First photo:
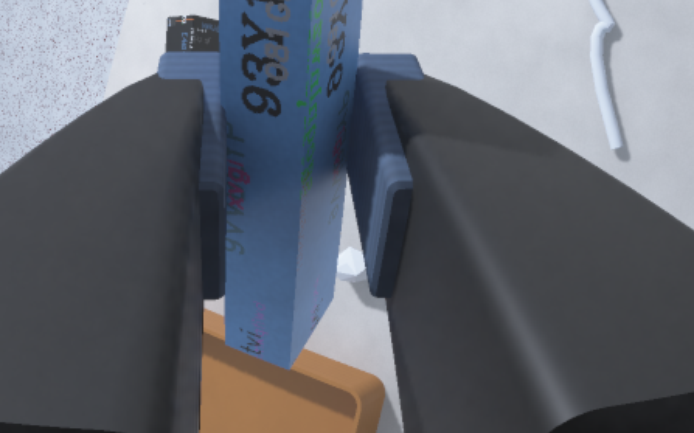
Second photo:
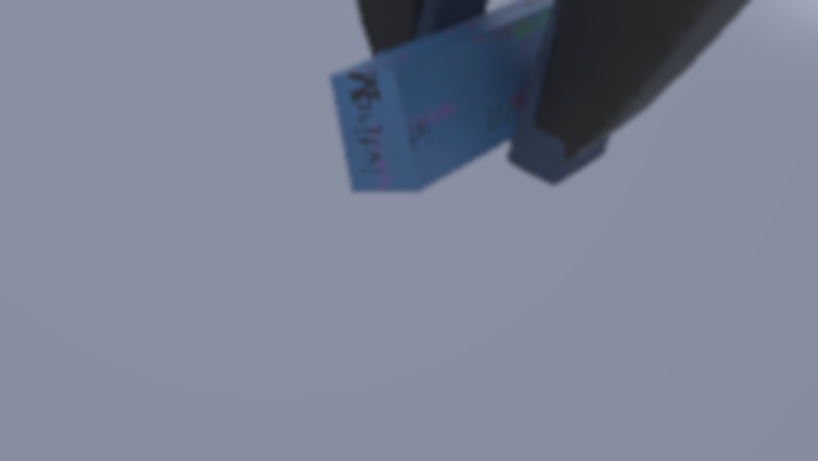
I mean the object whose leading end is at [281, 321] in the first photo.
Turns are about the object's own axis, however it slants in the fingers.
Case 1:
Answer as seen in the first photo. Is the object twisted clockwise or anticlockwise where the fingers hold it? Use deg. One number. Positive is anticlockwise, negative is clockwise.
-28.5
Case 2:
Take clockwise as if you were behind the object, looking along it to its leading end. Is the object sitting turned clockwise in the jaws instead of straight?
Yes
